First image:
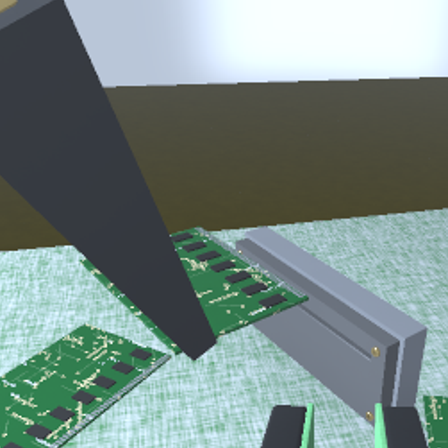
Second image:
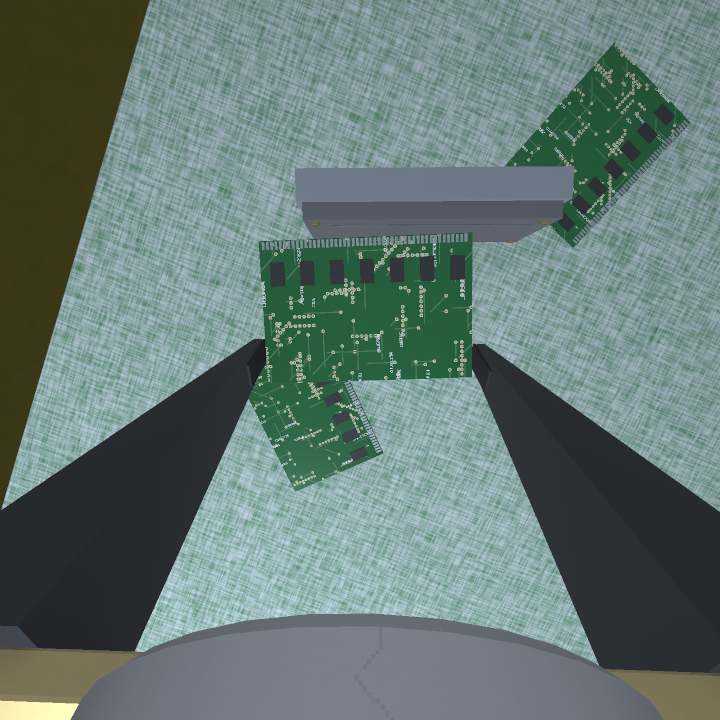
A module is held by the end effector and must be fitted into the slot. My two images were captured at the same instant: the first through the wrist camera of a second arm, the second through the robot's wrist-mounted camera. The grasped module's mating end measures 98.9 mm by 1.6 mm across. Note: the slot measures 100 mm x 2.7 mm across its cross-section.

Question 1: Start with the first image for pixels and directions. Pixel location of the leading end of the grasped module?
[248, 259]
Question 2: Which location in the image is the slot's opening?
[303, 308]
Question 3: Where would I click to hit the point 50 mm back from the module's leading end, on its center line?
[158, 290]
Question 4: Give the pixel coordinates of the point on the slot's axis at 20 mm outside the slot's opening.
[269, 321]
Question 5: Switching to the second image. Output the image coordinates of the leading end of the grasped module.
[364, 237]
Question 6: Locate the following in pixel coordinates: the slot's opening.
[432, 225]
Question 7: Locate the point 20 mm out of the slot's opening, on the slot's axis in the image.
[431, 266]
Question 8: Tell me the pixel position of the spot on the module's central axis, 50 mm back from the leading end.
[368, 344]
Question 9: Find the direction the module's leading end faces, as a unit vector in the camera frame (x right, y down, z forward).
[-0.04, -0.99, -0.11]
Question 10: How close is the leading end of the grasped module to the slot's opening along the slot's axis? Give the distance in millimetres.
9.2 mm
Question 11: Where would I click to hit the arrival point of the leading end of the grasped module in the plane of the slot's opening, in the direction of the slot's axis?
[364, 216]
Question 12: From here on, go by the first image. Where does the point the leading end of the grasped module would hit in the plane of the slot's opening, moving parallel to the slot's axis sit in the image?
[263, 254]
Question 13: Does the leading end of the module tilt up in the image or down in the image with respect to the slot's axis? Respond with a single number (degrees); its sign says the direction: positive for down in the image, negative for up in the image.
-1
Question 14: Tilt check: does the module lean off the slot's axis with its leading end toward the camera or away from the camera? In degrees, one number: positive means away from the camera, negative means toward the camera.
1
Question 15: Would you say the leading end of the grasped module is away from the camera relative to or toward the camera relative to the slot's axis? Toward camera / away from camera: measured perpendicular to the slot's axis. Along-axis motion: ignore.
Away
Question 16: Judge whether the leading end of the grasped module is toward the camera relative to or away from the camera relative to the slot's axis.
Away
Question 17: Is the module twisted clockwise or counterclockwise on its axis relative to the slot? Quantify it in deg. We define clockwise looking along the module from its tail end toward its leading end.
Counterclockwise, 1°
